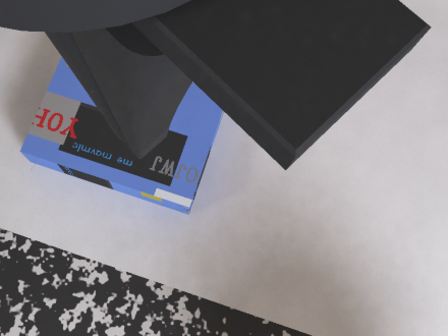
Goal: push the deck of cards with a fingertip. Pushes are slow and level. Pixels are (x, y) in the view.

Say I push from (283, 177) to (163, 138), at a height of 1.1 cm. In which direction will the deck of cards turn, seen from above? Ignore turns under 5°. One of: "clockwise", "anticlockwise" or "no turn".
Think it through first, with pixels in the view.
In the view, it goes mostly left.
The center of mass is at (127, 128).
The push's line passes through the center of mass.
Pushing left, through the center of mass, slides it with almost no turn.
Answer: no turn
